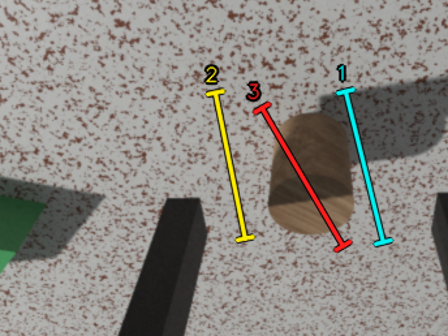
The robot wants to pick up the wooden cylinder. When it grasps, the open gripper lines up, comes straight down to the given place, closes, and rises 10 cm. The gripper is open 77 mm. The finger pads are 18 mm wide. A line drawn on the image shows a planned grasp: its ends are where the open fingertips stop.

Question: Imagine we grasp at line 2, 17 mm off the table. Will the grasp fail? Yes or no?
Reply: Yes
